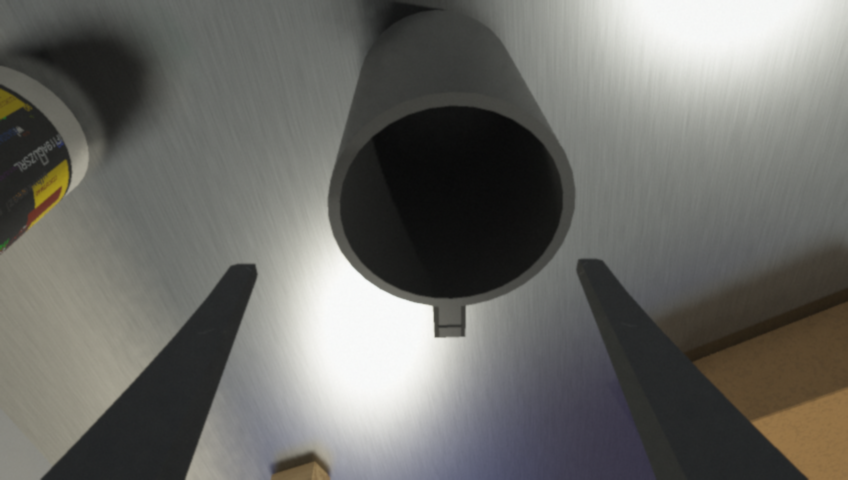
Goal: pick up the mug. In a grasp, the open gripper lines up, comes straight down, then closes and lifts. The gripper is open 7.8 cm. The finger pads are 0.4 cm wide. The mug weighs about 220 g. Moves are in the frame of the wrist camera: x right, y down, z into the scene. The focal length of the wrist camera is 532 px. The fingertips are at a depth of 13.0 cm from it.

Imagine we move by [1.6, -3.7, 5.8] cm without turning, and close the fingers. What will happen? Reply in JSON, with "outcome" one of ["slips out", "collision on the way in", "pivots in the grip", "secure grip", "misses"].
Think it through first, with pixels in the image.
Open fingertips: [353, 155] and [574, 152]
Their height above the table: 6.5 cm
Way in: a finger hits the mug at [330, 218].
Answer: {"outcome": "collision on the way in"}
